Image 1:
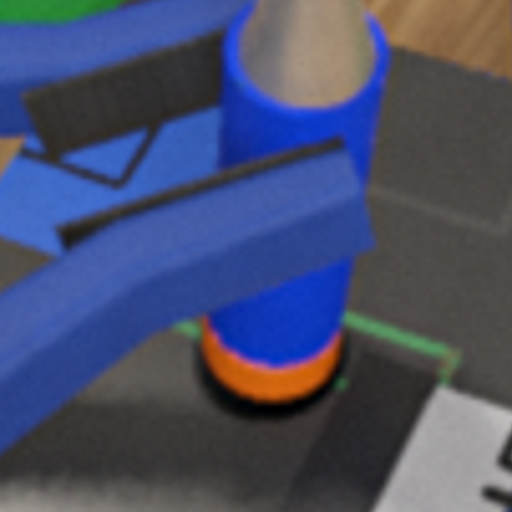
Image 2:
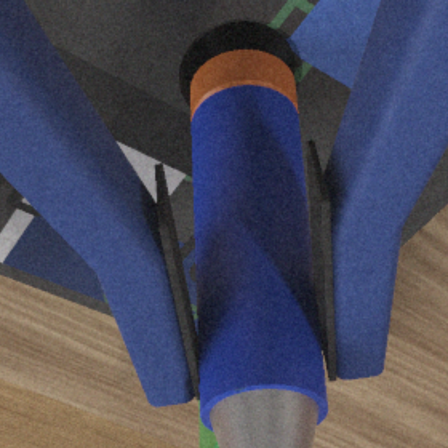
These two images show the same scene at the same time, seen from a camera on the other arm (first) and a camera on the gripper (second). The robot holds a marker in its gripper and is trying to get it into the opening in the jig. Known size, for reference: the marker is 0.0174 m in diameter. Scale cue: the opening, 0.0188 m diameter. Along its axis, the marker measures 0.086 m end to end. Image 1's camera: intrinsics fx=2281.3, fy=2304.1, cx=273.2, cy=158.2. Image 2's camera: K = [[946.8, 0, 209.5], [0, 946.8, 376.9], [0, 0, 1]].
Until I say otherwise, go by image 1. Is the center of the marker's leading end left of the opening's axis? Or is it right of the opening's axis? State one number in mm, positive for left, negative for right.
0
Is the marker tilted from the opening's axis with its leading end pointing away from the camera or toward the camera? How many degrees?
Away, 3.8 degrees
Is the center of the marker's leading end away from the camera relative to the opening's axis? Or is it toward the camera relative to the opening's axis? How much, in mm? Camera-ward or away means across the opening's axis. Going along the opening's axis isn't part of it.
0 mm
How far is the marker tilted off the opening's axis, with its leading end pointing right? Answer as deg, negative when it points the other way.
-10.3
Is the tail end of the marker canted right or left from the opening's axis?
Right
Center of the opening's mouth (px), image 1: x=270, y=353
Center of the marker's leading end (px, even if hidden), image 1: x=270, y=341
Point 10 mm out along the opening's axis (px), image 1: x=260, y=310
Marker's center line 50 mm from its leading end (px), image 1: x=299, y=110
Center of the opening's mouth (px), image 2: x=240, y=75
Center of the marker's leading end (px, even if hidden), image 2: x=242, y=85
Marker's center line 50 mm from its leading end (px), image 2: x=259, y=347
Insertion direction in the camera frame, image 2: [-0.09, -0.78, 0.62]
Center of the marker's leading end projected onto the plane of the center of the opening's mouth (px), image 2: x=240, y=77
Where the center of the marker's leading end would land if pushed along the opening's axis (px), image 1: x=272, y=352
